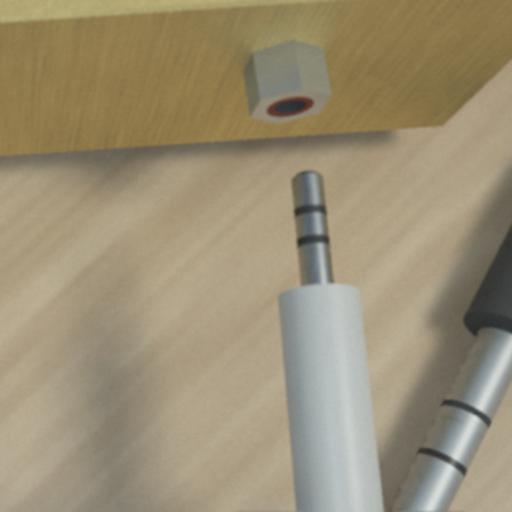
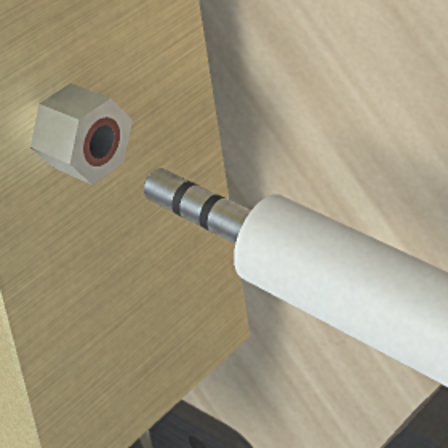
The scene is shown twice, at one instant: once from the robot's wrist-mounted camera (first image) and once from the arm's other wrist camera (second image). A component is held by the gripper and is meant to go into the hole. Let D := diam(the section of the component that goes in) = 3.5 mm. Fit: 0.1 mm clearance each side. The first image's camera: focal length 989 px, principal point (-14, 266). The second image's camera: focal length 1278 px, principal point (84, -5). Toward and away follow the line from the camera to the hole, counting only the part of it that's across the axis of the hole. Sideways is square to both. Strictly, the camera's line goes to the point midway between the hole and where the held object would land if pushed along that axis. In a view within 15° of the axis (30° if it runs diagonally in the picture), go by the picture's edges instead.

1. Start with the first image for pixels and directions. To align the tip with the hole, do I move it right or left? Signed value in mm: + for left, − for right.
1
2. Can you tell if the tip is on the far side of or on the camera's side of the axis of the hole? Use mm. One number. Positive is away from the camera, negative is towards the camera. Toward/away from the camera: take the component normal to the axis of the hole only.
-2
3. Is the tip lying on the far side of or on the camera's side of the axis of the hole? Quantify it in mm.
camera's side, 2 mm
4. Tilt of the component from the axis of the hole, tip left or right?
right
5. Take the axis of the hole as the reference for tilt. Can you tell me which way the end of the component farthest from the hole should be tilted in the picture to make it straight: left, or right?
Right
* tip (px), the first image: (306, 174)
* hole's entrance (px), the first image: (290, 106)
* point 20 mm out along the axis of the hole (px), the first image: (317, 269)
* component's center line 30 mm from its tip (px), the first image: (332, 442)
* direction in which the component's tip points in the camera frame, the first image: [0.00, -0.96, 0.28]
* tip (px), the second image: (152, 182)
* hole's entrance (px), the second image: (101, 141)
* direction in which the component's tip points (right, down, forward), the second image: [-0.70, -0.27, 0.66]
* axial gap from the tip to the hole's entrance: 9 mm
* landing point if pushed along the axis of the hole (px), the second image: (87, 154)
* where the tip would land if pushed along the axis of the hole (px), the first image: (293, 98)
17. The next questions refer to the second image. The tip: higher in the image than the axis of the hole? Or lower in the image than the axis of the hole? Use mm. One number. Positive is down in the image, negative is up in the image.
2
